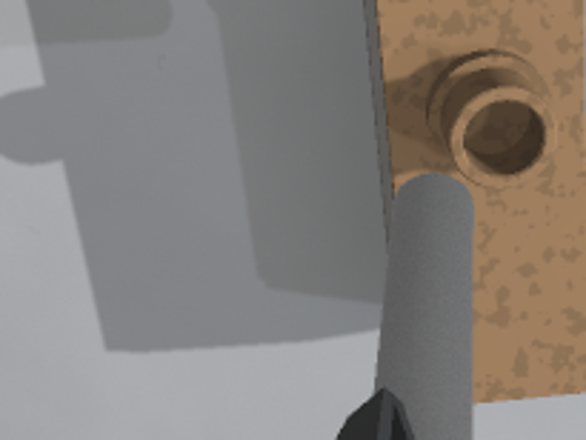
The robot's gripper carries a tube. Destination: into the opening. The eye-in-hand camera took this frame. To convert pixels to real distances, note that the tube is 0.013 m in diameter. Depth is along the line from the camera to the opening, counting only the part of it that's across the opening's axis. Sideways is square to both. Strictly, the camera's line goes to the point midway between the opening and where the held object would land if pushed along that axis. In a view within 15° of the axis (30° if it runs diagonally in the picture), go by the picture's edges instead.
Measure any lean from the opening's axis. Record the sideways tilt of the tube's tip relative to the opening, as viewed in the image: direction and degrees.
Right, 13°
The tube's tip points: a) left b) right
b
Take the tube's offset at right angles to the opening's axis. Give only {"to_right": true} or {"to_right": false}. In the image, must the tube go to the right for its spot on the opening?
{"to_right": true}
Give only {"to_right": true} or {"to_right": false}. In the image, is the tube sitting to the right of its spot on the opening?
{"to_right": false}
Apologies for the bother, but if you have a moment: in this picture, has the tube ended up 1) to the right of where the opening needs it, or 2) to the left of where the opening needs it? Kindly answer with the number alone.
2
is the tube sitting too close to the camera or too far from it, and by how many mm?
too far from the camera, 1.4 mm
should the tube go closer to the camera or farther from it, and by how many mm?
closer to the camera, 1.4 mm
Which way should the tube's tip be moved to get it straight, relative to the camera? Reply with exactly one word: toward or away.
away
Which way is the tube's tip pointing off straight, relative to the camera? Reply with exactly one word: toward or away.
toward
